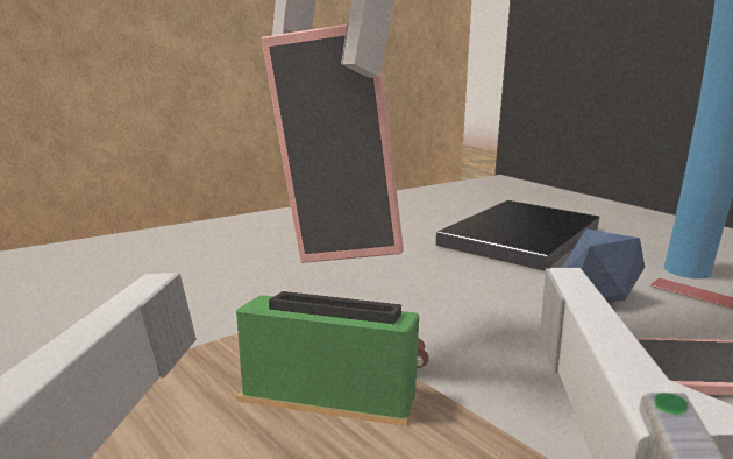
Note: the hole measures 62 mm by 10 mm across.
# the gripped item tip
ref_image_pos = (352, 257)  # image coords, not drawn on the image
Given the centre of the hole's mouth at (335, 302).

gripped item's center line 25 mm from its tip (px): (345, 213)
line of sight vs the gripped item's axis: 82 degrees
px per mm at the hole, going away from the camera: 0.6
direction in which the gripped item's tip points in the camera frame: [0.11, 0.96, 0.26]
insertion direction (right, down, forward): [-0.06, 0.94, 0.34]
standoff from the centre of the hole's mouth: 18.3 mm
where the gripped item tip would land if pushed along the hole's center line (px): (352, 288)
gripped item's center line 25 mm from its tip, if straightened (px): (352, 213)

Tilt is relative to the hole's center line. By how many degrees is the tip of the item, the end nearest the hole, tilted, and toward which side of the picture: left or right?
9° to the right

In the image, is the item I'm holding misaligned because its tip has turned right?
Yes

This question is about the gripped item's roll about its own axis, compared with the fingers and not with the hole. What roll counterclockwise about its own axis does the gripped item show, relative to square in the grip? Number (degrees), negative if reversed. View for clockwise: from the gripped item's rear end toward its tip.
30

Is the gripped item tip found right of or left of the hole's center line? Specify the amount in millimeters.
8.9 mm right

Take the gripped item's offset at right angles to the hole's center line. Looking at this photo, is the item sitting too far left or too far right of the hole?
It's sitting too far right.

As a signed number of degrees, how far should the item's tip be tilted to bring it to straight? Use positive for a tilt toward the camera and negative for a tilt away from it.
-6°

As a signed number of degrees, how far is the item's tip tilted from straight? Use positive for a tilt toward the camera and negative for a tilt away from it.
+6°

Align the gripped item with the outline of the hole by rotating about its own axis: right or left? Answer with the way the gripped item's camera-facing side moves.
left

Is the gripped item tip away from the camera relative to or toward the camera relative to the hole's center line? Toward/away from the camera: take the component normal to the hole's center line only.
away

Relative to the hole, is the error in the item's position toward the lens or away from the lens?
Away from the lens
